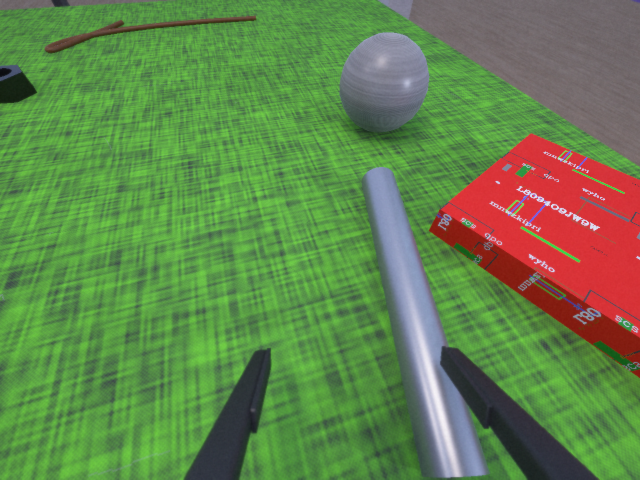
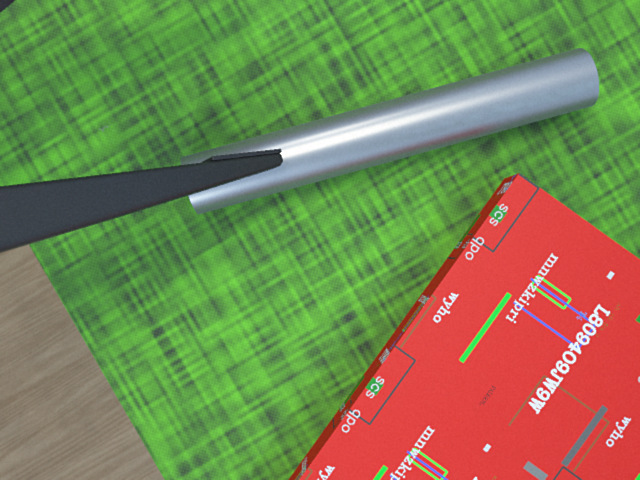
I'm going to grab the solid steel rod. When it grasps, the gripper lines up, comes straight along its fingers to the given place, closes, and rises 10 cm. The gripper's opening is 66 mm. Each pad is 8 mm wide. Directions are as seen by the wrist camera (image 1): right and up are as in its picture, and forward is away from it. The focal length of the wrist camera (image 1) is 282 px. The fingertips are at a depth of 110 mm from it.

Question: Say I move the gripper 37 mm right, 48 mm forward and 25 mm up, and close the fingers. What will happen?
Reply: It's held firmly, and lifts cleanly.
